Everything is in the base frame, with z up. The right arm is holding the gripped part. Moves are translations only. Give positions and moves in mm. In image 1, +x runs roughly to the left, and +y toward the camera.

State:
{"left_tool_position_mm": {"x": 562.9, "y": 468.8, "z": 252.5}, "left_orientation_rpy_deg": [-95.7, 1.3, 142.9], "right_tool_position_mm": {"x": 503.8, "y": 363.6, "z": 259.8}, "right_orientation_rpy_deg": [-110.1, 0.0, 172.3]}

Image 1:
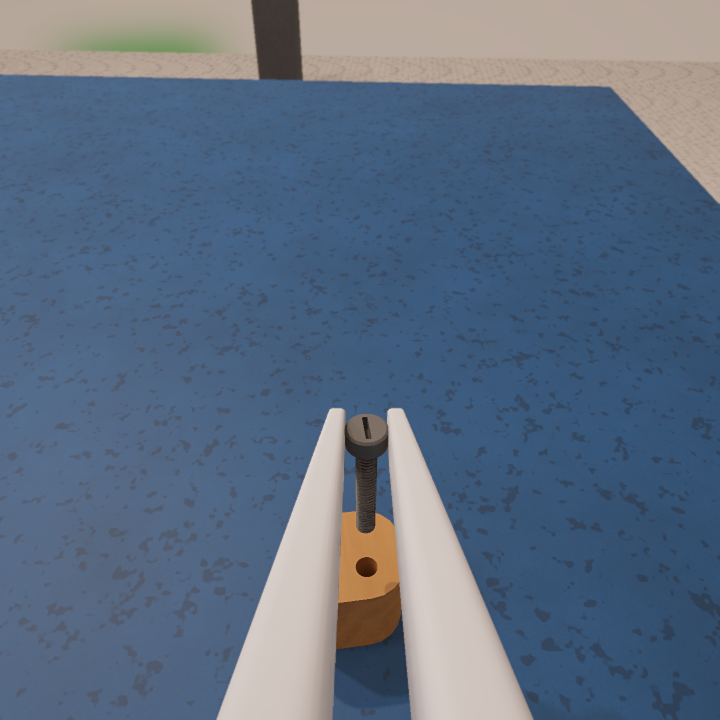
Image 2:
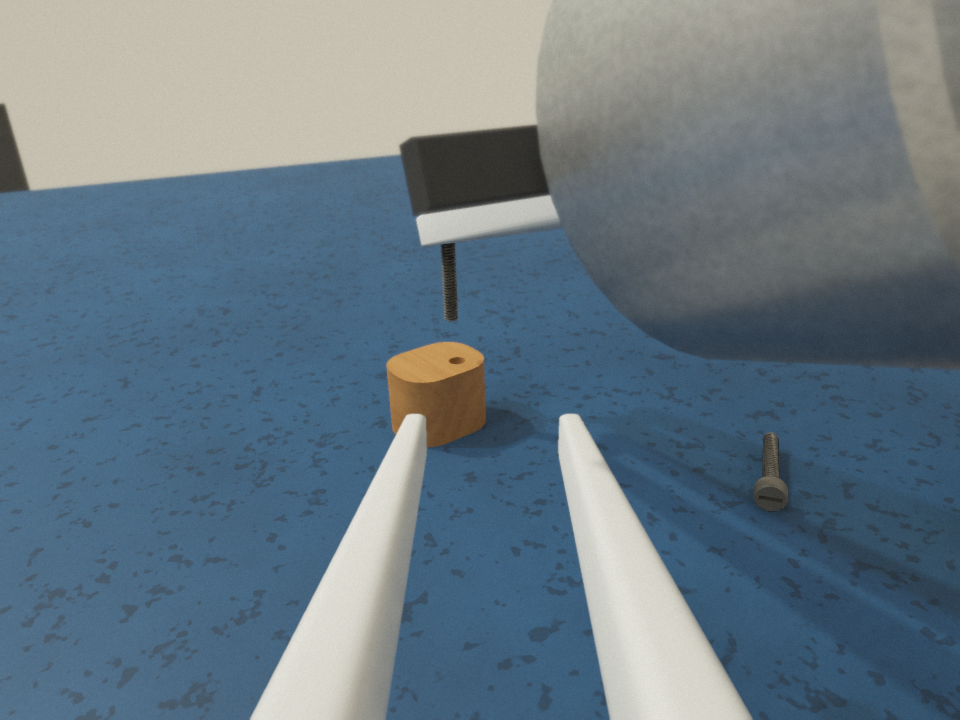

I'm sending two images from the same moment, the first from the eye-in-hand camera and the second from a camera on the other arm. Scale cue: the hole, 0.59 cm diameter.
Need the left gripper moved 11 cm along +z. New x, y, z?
{"x": 562.9, "y": 468.8, "z": 362.5}
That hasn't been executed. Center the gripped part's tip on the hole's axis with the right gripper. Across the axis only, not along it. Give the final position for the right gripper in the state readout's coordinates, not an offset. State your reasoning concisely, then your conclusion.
Now at {"x": 503.8, "y": 363.6, "z": 259.8}
Move by {"x": 0.0, "y": 2.3, "z": 0.0}
x: 503.8 + 0.0 = 503.8
y: 363.6 + 2.3 = 365.9
z: 259.8 + 0.0 = 259.8
Answer: {"x": 503.8, "y": 365.9, "z": 259.8}
